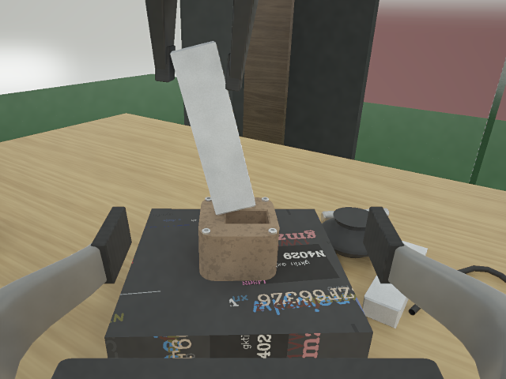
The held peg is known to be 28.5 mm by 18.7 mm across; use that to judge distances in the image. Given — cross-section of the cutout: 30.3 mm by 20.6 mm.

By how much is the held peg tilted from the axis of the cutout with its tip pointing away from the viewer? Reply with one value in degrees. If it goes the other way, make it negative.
-6
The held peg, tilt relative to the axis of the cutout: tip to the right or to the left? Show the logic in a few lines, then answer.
Tip at [235, 206]
50 mm back along its center line: [218, 139]
If it were straight, that would be at [237, 139]
The difference has a component of 19.6 px to the left
At about 1.49 px/mm, that's 19.6 / 1.49 = 13.2 mm
Its top leans asin(13.2 / 50) = 15° that way, so its tip points to the right
So: Right
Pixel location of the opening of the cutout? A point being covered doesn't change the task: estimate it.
[246, 216]
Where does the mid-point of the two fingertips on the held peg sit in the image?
[199, 84]
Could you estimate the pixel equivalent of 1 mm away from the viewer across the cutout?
0.7
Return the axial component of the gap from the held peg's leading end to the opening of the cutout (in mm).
5.4
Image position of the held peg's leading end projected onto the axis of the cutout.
[247, 209]
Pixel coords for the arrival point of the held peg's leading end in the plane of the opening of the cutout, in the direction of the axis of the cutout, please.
[235, 213]
